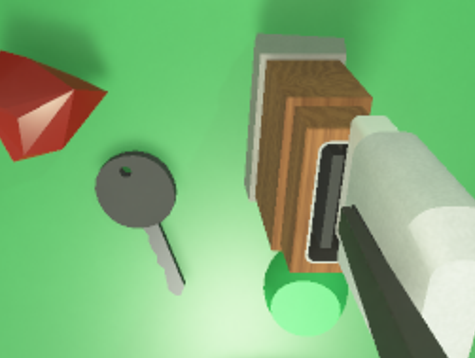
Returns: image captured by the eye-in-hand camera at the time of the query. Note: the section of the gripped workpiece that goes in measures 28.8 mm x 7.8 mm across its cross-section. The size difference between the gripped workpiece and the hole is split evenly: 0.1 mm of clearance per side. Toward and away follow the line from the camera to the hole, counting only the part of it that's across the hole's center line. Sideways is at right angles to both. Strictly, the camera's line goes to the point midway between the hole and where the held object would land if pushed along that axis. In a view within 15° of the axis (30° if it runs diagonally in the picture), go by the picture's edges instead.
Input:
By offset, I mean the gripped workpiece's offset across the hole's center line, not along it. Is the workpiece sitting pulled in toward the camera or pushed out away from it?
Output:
Pulled in toward the camera, 2.7 mm.
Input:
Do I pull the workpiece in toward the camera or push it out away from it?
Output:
Push it out away from the camera, 2.7 mm.
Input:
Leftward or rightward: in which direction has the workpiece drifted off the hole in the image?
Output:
Rightward
